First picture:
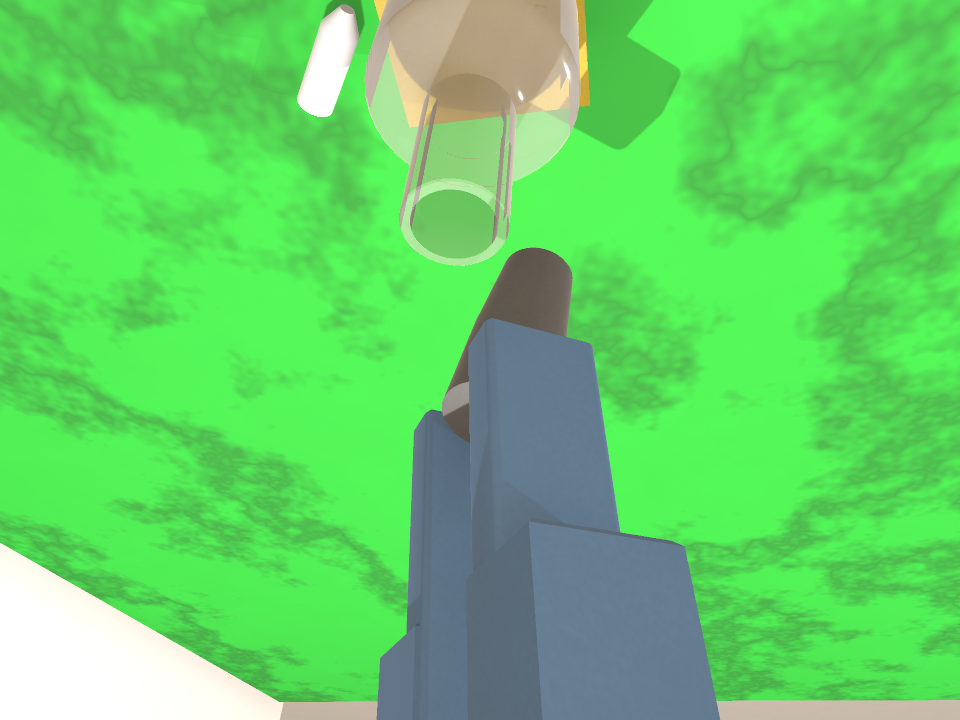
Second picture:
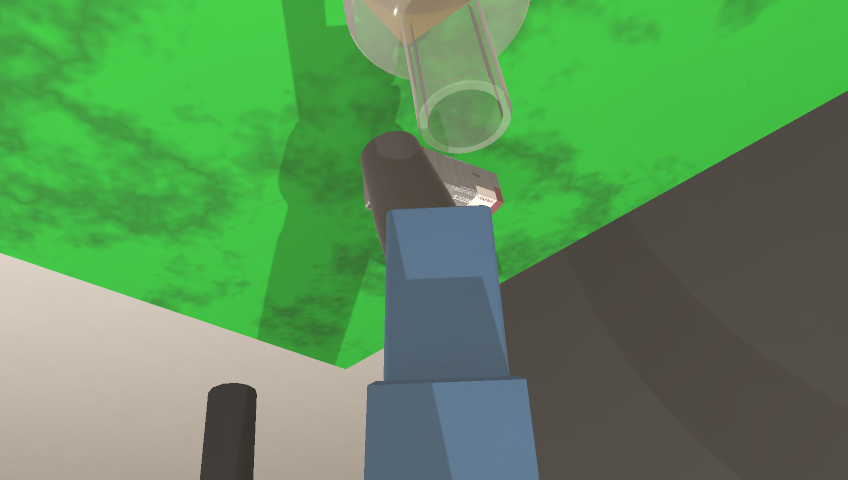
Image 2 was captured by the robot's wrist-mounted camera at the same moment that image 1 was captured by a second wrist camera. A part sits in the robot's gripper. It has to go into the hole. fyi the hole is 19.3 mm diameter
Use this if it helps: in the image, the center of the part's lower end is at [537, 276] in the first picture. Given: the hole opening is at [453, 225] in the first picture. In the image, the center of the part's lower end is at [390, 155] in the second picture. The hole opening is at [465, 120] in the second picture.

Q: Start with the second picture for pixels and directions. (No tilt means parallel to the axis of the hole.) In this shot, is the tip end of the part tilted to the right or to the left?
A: It's tilted to the left.

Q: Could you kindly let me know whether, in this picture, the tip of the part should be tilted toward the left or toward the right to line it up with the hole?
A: The tip should be tilted toward the right.
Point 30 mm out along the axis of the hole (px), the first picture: [439, 327]
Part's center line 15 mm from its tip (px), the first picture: [523, 322]
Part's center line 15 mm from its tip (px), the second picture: [408, 198]
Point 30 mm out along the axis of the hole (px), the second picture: [487, 210]
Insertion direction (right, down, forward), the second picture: [-0.12, -0.79, 0.60]
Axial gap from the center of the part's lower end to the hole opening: 7.8 mm
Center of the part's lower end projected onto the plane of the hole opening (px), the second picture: [387, 133]
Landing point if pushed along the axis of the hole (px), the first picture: [538, 252]

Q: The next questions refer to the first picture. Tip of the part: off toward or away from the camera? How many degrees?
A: Away, 3.8°

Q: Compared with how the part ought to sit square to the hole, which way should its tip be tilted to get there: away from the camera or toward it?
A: Toward it

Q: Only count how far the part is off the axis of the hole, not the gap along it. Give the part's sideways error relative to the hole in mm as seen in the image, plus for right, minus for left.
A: +19.1 mm

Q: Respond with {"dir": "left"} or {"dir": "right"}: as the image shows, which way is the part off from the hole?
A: {"dir": "right"}
